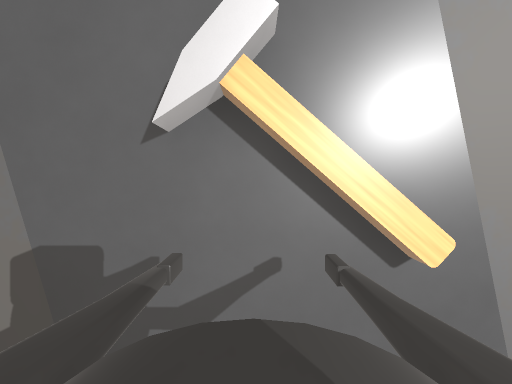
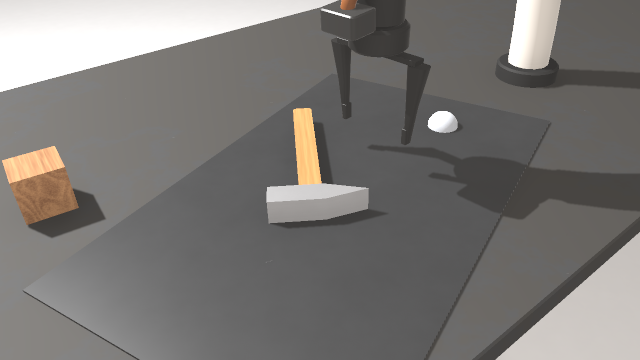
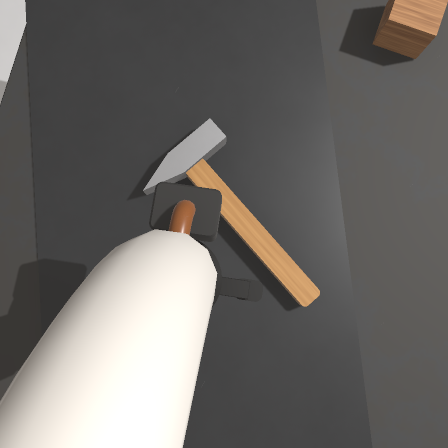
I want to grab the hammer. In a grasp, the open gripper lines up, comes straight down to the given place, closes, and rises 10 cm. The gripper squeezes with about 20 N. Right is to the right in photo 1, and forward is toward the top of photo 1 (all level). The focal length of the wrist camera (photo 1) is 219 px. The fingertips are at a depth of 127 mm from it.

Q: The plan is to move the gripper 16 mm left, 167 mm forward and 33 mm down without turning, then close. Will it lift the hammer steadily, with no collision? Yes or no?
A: No
